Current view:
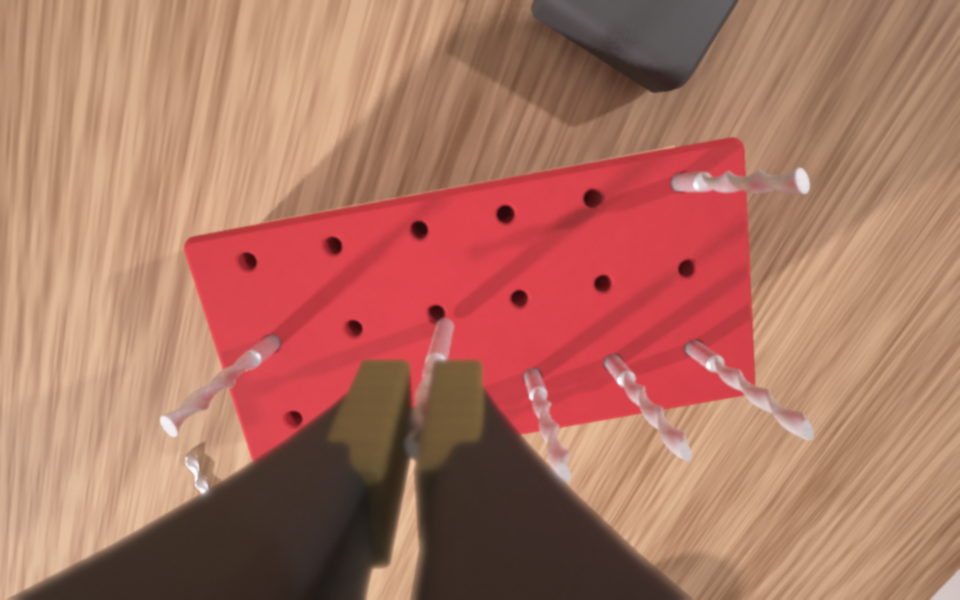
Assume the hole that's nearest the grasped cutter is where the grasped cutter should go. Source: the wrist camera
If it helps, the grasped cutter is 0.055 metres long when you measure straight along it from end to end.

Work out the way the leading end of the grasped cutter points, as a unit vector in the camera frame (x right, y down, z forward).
[0.00, -0.24, 0.97]
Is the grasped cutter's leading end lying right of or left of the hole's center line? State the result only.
Right
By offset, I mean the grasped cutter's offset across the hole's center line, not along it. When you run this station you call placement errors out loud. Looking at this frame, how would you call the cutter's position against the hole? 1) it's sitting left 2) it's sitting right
2
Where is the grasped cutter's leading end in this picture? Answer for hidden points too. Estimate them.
(445, 325)
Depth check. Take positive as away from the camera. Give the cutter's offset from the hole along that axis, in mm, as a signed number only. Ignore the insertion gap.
+1.9
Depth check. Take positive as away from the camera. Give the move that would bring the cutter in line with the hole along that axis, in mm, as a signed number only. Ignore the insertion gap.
-1.9
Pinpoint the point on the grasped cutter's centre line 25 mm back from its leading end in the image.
(435, 364)
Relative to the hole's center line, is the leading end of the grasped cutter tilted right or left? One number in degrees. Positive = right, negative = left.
1
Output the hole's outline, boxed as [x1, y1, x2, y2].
[427, 305, 445, 322]
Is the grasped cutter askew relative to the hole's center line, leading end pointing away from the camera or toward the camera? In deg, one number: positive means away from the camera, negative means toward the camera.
-1
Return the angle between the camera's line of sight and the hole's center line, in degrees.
16
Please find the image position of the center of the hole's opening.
(436, 313)
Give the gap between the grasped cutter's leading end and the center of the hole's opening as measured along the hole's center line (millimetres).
1.8
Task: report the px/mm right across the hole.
4.1
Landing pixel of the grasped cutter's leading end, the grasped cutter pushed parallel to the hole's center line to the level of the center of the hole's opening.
(445, 323)
